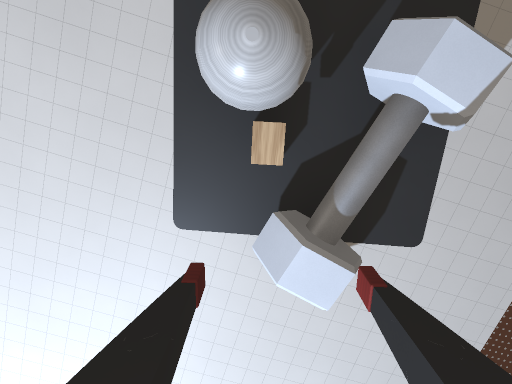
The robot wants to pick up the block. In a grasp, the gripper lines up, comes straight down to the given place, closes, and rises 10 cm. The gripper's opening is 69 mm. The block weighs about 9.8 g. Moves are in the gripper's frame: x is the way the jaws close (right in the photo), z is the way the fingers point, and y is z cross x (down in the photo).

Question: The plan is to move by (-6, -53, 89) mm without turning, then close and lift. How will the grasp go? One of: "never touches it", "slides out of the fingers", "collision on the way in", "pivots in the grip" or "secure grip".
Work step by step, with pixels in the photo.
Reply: Open fingertips: (218, 142) and (314, 143)
Their height above the table: 11 mm
Way in: clear.
The fingers overlap it by 16 mm from their tips.
Width at the pads: 21 mm
Once gripped, the pads press on it head-on.
Weight: about 9.8 g
Center of mass: (267, 142), 1 mm horizontally from the middle of where it's gripped
The pads can hold that.
Answer: secure grip
